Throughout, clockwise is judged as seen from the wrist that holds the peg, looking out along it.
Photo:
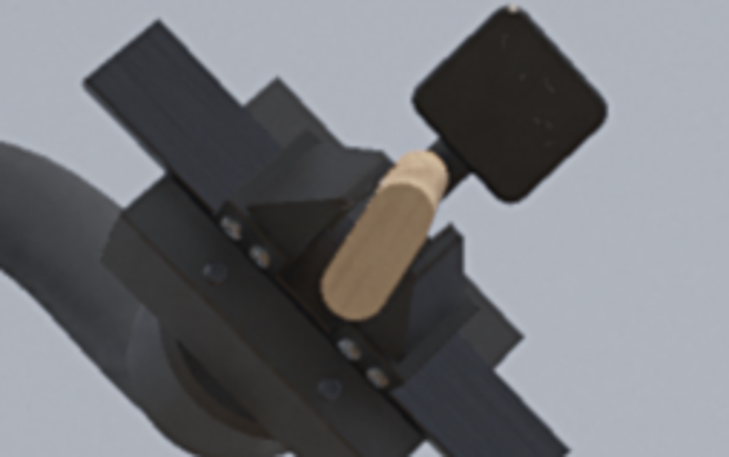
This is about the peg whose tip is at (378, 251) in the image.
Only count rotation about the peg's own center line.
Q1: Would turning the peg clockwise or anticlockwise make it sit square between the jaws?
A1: anticlockwise

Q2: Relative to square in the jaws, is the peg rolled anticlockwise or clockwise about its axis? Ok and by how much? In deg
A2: clockwise, 14°

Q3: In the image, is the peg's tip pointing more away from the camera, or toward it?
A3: toward
